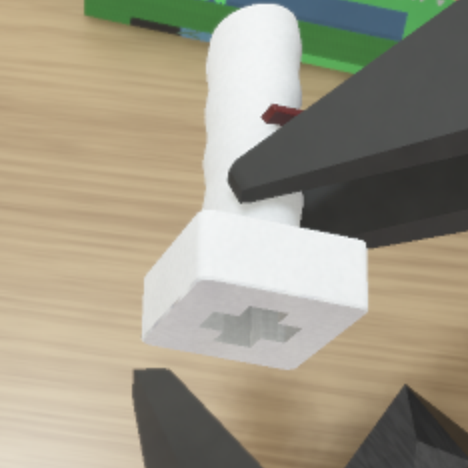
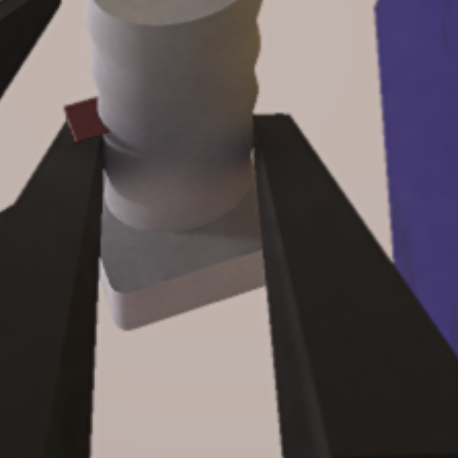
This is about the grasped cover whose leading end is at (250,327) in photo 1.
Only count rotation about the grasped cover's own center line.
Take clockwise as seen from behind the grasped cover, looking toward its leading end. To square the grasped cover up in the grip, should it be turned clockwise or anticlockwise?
Clockwise
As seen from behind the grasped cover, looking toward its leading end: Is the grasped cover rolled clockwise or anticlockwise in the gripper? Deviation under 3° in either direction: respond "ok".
Anticlockwise
